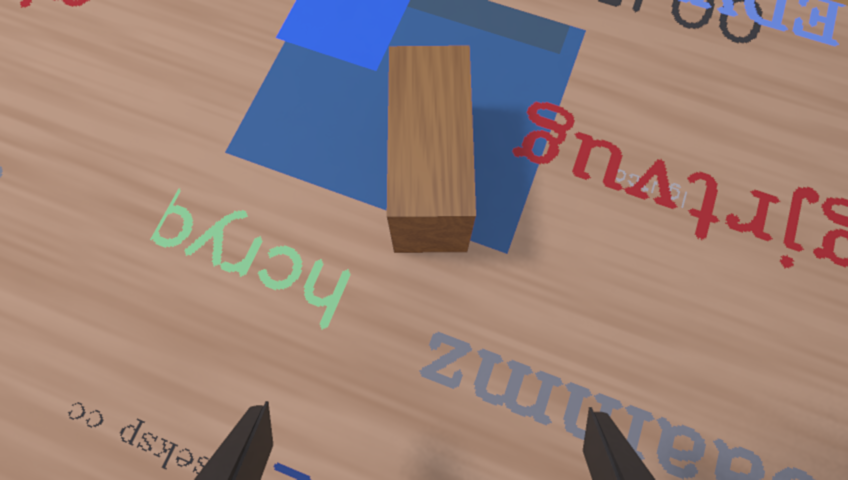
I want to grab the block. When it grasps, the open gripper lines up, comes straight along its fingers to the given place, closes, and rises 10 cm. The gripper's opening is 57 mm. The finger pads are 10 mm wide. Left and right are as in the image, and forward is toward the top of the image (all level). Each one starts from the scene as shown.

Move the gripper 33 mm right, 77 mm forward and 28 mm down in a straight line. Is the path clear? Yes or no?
No

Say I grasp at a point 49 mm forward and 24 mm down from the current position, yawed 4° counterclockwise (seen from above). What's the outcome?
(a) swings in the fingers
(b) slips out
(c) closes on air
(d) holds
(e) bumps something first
d

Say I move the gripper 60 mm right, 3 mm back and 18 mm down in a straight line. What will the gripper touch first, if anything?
Nothing

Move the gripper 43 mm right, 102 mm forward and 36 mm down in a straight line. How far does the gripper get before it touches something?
About 54 mm

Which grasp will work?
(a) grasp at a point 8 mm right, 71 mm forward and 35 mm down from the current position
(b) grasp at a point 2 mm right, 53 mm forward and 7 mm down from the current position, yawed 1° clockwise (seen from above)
(a)

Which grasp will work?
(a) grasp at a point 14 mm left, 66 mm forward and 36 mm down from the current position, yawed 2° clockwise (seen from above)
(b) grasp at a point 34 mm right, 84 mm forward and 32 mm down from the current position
(a)

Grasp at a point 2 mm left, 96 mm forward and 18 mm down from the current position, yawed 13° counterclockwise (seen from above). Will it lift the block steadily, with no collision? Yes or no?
Yes

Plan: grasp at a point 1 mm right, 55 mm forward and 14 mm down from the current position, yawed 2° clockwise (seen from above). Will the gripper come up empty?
Yes.

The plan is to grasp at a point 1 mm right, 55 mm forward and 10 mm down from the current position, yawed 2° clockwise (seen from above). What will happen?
The fingers miss it, and close on air.
